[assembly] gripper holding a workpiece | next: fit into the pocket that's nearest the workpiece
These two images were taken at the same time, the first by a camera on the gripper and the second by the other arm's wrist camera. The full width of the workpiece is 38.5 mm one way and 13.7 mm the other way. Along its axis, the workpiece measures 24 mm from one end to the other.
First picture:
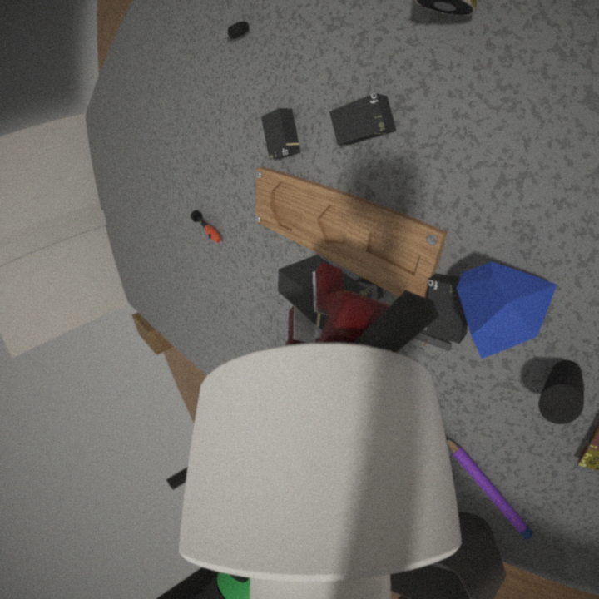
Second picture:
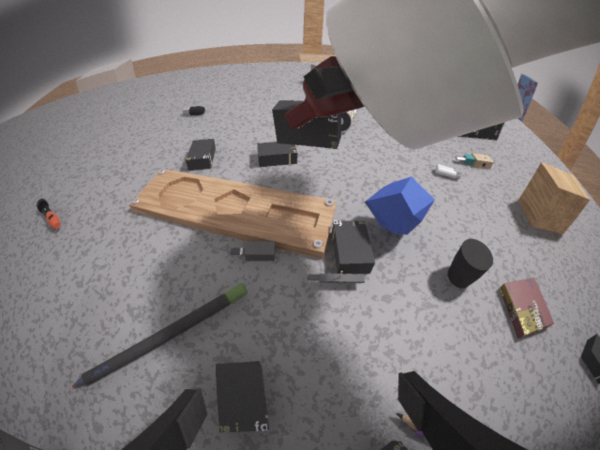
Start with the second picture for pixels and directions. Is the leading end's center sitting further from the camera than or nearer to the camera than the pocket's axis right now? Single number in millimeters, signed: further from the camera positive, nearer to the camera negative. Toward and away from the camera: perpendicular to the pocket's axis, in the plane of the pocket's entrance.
4.0
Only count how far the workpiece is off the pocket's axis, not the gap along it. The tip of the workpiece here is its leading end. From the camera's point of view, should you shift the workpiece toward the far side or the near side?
The near side
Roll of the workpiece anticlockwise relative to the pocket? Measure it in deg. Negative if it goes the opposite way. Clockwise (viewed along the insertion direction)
-2
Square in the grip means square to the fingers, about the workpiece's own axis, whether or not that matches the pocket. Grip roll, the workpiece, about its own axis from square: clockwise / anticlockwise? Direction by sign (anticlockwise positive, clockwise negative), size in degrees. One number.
20
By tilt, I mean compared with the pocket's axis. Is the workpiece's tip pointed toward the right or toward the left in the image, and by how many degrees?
Toward the right, 6°
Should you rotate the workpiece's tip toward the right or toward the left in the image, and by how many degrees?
Toward the left, 6°
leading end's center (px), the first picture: (341, 283)
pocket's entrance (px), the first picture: (391, 253)
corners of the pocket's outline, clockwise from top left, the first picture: (369, 232), (420, 255), (414, 276), (366, 251)
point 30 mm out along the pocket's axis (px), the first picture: (366, 266)
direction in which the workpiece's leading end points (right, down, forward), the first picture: [0.79, -0.36, 0.50]
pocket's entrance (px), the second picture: (292, 215)
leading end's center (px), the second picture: (309, 140)
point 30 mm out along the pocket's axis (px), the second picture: (293, 185)
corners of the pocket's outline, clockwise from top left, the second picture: (271, 203), (319, 213), (315, 227), (265, 216)
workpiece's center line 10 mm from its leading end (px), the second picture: (308, 126)
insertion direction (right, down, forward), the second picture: [-0.03, 0.67, 0.75]
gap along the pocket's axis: 65.0 mm
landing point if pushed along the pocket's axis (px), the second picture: (304, 211)
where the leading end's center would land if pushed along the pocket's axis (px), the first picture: (404, 250)
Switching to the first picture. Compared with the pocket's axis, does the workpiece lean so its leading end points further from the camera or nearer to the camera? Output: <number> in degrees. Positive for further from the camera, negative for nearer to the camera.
-6
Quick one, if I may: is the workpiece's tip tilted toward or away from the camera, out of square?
Toward
